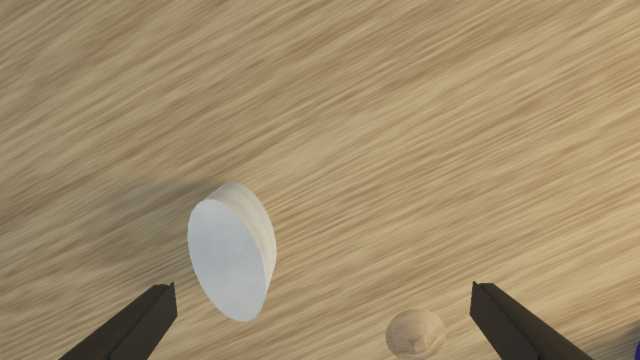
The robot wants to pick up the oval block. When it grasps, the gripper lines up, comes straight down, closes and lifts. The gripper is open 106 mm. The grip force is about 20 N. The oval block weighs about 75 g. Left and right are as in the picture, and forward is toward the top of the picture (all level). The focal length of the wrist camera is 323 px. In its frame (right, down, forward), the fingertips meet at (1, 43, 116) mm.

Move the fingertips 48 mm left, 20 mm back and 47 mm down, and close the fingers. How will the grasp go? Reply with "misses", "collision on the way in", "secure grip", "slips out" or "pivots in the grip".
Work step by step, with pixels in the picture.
Open fingertips: (127, 281) and (331, 280)
Their height above the table: 45 mm
Way in: clear.
Between the pads: nothing. They close 3 mm short of it.
Answer: misses
